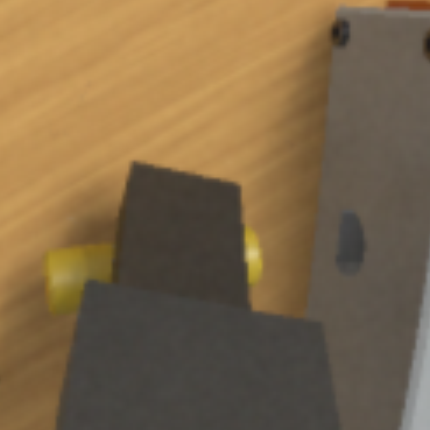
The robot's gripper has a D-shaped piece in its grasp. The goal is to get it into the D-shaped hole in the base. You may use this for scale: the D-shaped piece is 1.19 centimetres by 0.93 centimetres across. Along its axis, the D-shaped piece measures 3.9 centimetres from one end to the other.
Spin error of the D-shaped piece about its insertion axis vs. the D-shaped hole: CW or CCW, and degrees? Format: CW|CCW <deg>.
CW 23
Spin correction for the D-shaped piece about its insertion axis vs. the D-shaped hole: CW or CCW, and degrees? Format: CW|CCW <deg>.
CCW 23
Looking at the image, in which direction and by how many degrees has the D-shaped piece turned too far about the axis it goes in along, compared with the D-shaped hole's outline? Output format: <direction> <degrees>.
clockwise 23
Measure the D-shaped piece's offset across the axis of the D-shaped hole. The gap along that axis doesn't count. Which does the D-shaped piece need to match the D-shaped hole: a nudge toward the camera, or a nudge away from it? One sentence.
It needs a nudge toward the camera.
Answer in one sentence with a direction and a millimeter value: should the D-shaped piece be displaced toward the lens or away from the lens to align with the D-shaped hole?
It should be displaced 2.7 mm toward the lens.
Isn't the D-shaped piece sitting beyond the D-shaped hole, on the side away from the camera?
Yes
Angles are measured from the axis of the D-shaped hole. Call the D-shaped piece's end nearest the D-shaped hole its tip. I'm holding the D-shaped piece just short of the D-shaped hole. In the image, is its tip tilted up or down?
Up
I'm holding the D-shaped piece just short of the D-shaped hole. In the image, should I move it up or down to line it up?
up
